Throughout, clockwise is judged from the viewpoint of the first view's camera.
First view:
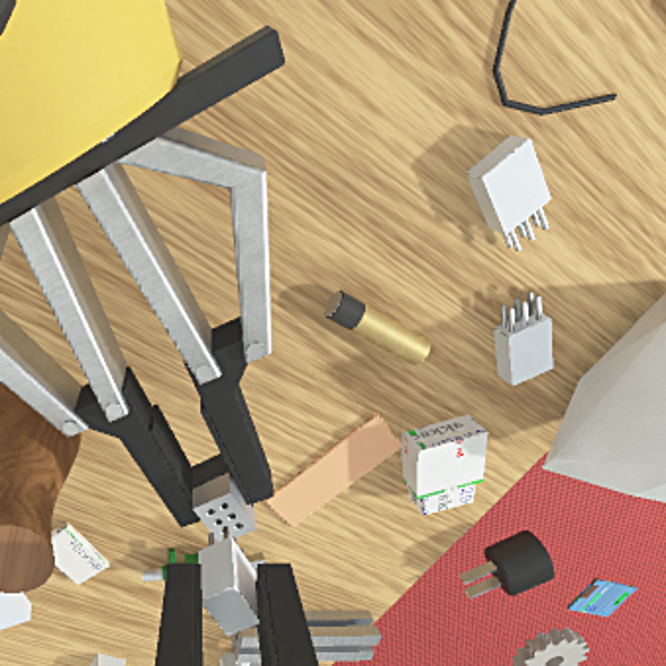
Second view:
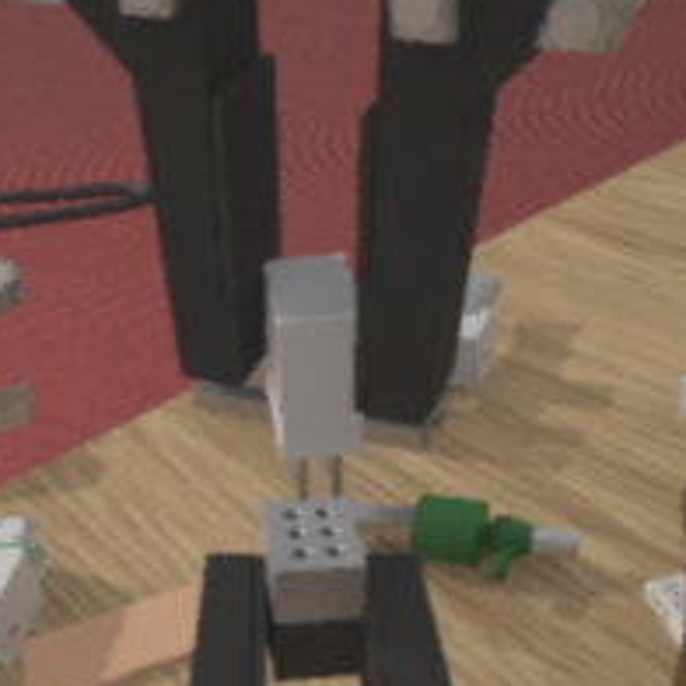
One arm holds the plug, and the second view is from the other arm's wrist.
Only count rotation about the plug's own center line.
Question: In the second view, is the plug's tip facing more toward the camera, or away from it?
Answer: away
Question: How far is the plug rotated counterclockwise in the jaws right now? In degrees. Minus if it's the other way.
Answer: +30
